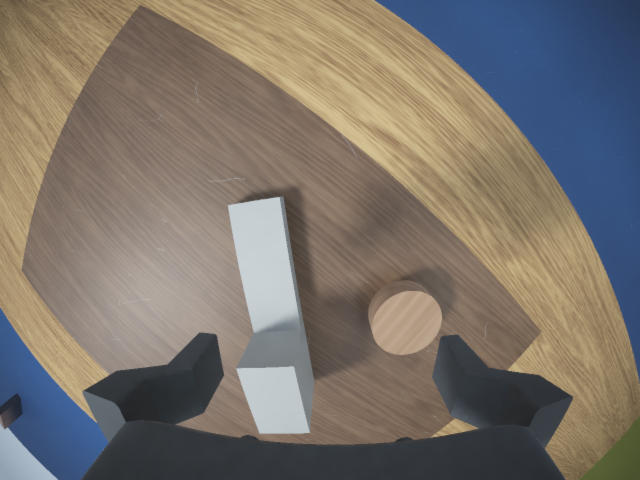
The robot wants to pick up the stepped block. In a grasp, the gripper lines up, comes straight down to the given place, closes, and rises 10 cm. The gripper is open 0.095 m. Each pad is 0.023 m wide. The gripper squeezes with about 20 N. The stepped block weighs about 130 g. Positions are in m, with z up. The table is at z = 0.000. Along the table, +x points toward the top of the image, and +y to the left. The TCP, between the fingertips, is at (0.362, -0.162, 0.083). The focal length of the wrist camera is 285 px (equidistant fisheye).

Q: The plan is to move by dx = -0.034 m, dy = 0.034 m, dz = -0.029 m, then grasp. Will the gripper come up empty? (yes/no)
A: no
